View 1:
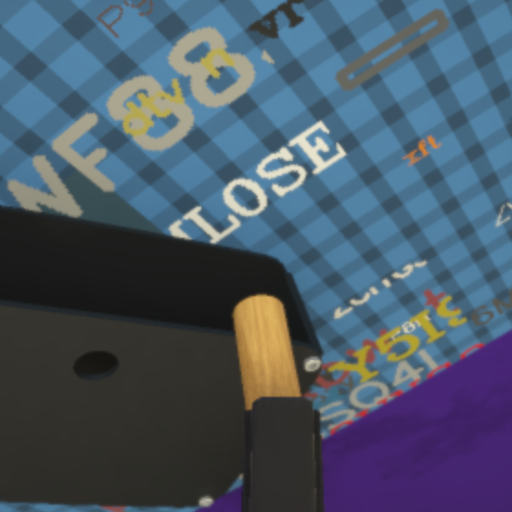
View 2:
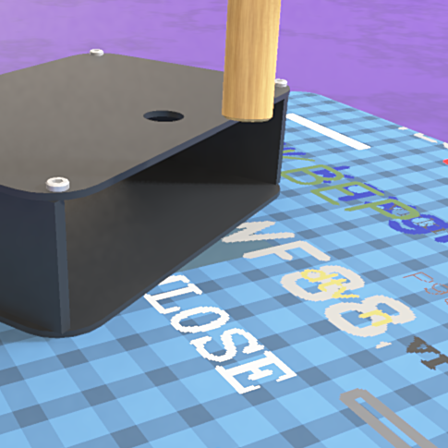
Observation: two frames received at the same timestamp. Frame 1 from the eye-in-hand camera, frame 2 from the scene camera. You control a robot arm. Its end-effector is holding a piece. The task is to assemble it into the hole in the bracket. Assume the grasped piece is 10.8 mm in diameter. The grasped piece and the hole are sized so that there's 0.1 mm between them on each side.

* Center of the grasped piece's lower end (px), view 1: [258, 310]
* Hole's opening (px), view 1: [96, 365]
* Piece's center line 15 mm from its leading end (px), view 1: [267, 366]
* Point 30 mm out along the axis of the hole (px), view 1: [113, 473]
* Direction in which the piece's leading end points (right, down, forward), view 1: [-0.14, -0.79, 0.60]
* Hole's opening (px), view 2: [163, 116]
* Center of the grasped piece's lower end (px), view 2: [246, 117]
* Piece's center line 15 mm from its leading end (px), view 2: [251, 44]
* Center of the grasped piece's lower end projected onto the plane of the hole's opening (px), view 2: [243, 168]
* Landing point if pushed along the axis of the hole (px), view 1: [245, 273]

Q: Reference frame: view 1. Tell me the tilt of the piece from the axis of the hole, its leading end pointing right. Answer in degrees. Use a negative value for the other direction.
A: 7

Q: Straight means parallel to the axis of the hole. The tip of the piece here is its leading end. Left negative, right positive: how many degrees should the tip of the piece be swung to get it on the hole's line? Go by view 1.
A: -7°

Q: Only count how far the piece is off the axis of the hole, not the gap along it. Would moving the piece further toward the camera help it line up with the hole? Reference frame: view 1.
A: No

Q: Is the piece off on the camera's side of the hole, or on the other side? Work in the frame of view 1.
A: the camera's side
